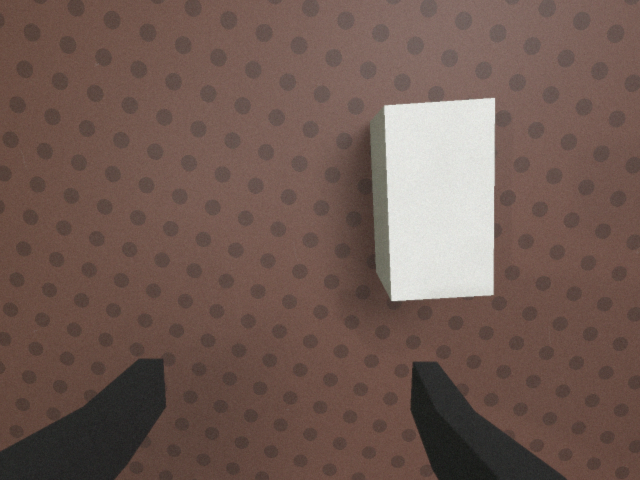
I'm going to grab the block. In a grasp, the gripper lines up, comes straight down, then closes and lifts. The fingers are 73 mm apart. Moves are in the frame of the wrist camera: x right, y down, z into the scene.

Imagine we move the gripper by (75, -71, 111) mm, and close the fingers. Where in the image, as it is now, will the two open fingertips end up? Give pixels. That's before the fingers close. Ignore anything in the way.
(370, 189) and (498, 190)

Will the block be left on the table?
No.

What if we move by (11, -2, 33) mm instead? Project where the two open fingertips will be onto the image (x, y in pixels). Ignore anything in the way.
(226, 346) and (419, 348)

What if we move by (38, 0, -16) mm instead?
(288, 405) and (574, 409)
